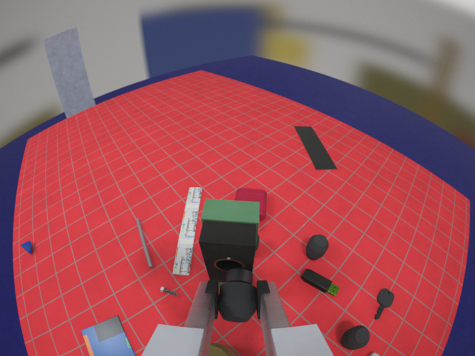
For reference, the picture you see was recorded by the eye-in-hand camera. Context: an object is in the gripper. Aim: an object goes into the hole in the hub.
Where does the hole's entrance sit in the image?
[229, 265]

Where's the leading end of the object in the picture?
[240, 271]

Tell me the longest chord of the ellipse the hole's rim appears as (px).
27 px

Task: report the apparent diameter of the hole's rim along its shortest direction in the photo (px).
11 px

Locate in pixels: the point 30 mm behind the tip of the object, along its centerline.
[236, 310]

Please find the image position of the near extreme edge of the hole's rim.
[229, 260]

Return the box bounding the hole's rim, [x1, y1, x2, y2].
[215, 259, 242, 271]

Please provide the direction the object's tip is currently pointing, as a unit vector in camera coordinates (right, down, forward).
[0.09, -0.64, 0.76]

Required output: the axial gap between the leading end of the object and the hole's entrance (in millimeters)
1.8 mm

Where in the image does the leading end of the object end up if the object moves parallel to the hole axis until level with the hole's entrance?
[240, 268]

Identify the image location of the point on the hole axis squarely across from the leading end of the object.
[229, 268]

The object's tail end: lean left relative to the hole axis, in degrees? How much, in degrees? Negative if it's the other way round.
0

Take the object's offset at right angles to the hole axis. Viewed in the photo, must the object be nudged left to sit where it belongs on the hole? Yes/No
Yes

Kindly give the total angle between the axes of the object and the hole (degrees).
2 deg
